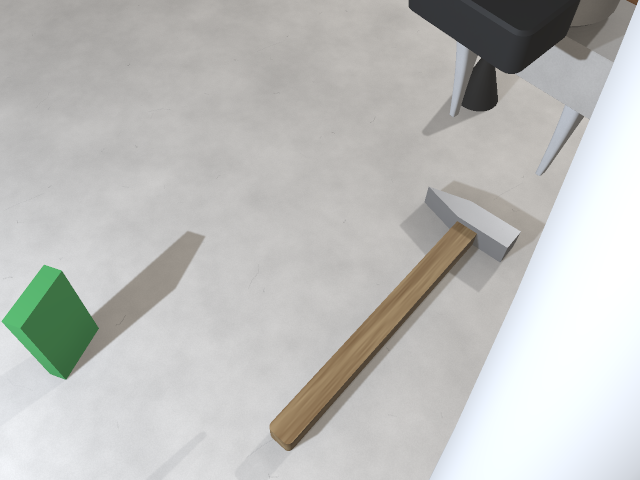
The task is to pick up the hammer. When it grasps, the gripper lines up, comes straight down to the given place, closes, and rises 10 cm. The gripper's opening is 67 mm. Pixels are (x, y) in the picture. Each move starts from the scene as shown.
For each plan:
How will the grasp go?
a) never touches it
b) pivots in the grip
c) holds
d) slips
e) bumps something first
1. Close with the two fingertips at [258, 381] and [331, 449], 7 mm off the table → b
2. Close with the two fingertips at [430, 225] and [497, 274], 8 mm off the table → c
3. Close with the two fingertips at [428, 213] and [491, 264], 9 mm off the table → c
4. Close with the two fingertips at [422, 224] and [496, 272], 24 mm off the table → a
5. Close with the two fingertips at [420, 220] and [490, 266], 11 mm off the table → c
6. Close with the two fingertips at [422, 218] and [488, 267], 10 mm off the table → c
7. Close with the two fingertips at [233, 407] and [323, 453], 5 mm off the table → b
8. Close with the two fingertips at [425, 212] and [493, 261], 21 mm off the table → a
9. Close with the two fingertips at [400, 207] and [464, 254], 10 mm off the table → c
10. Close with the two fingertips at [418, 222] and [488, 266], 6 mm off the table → c
